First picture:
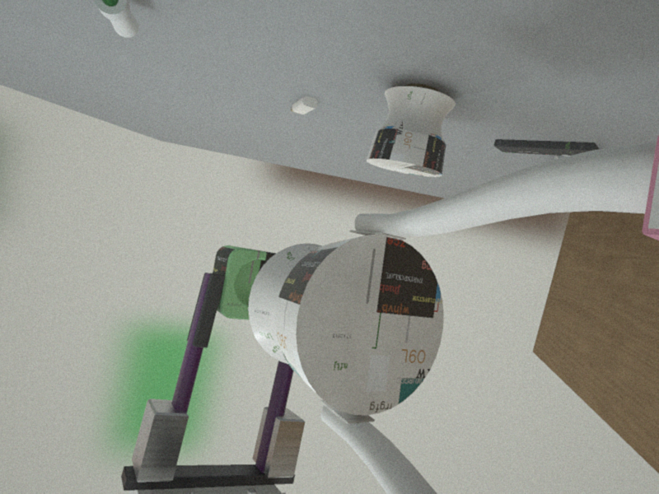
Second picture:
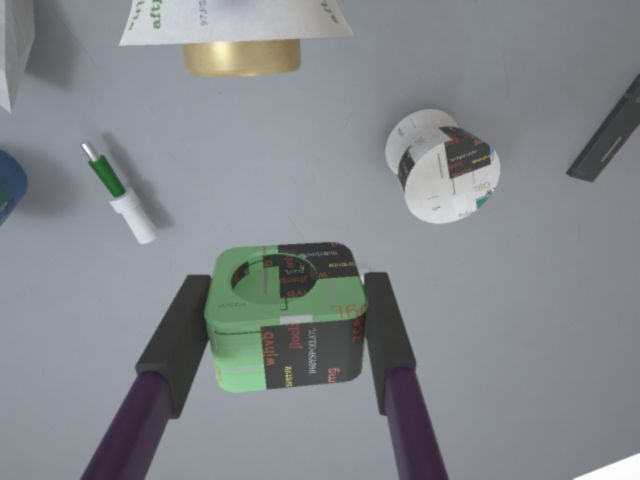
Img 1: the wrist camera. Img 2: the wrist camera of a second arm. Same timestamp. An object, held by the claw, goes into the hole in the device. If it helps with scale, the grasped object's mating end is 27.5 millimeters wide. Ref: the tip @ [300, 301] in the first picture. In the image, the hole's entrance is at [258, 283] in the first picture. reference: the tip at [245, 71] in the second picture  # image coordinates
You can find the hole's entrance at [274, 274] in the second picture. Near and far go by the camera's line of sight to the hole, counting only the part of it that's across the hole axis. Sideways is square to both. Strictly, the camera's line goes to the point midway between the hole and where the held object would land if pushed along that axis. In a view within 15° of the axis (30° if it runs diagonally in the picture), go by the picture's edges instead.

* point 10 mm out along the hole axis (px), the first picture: [265, 285]
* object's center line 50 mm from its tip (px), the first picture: [362, 319]
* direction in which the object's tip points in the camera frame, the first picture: [-0.49, 0.00, 0.87]
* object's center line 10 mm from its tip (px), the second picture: [240, 25]
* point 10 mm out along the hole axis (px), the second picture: [272, 248]
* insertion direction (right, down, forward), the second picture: [-0.01, 0.87, 0.50]
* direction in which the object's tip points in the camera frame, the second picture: [0.04, 0.89, 0.45]
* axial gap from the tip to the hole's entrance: 61.6 mm
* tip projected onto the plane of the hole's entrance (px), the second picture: [263, 275]
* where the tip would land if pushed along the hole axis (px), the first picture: [253, 283]
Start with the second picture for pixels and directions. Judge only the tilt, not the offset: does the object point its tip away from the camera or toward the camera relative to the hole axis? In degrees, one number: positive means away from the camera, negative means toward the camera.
-3
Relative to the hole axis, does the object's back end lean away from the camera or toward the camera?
away
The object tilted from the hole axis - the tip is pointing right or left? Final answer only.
right
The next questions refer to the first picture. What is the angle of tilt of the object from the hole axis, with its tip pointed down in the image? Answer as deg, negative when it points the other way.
2
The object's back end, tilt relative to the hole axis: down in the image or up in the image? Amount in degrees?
up, 2°
